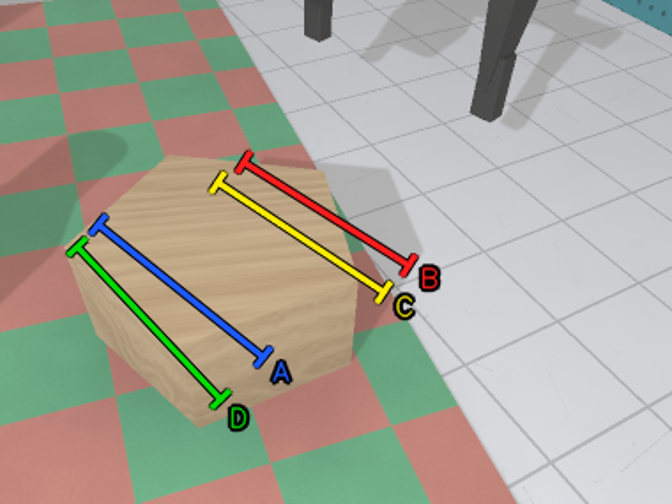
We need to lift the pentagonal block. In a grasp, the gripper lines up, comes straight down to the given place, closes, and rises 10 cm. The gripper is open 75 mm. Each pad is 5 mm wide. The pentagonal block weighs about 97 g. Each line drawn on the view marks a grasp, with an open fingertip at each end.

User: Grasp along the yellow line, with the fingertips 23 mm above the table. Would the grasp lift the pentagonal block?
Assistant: No.
